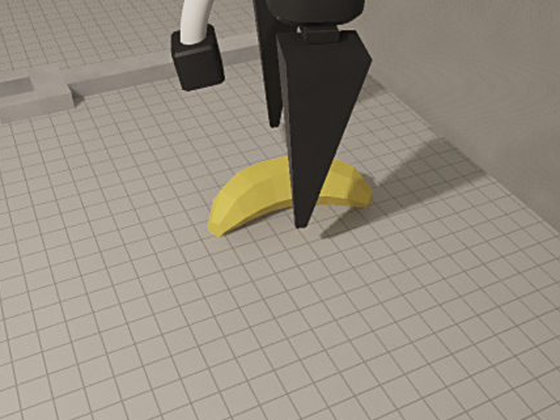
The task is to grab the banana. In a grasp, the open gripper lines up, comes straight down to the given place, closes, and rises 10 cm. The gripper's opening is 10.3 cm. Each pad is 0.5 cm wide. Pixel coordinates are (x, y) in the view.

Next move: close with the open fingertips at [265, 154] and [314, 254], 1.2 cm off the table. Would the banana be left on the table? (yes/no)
no
